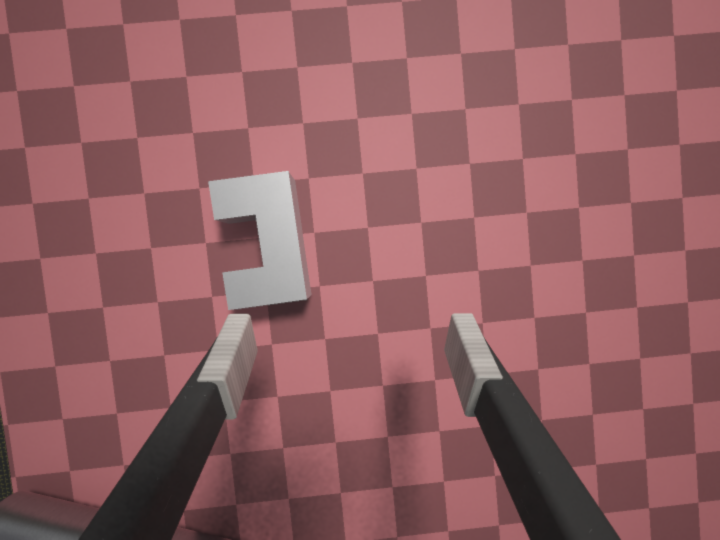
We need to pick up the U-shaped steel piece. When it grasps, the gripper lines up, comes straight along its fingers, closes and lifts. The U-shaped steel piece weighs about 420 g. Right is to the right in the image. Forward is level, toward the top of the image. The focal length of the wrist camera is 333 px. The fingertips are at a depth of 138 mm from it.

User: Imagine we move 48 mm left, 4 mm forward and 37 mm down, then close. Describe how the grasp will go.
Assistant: The fingers miss it, and close on air.

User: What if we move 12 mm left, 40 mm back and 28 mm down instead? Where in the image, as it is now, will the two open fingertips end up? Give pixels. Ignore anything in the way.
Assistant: (246, 399) and (406, 398)

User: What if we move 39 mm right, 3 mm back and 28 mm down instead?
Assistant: (349, 325) and (507, 325)

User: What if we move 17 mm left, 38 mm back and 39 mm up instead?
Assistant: (160, 490) and (426, 485)

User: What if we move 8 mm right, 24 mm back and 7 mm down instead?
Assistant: (278, 383) and (459, 381)

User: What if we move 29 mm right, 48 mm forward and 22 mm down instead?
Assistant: (327, 221) and (494, 222)

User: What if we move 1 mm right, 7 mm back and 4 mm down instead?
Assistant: (260, 347) and (446, 346)

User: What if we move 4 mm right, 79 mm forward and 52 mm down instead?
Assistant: (286, 172) and (428, 173)

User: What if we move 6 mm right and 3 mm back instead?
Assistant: (268, 340) and (460, 339)
